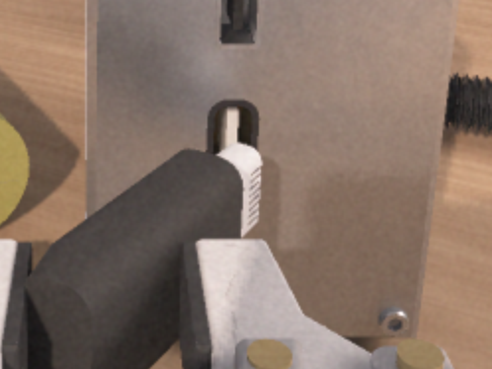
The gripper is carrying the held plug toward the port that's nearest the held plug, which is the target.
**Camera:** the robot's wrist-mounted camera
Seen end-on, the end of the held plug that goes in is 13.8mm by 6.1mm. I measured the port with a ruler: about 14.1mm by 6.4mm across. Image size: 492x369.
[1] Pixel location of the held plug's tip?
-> x=242, y=184

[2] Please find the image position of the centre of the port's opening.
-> x=232, y=143

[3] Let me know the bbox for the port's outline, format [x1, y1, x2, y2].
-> [212, 105, 252, 180]

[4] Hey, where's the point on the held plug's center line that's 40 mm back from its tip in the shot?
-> x=98, y=310

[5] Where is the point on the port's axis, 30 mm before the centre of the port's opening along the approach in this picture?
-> x=258, y=243

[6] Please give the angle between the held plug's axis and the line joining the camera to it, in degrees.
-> 36.0°

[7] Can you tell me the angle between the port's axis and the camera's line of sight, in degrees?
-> 28.3°

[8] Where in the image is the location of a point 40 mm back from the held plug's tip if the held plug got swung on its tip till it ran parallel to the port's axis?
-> x=289, y=358

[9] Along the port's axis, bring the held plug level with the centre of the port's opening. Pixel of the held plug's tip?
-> x=231, y=143

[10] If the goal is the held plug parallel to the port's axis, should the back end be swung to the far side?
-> Yes

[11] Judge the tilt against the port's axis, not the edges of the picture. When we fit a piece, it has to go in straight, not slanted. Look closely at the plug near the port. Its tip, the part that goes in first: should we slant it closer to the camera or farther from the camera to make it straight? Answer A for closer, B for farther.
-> A

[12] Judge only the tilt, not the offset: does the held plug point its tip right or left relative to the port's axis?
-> Right

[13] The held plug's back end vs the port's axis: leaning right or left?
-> Left
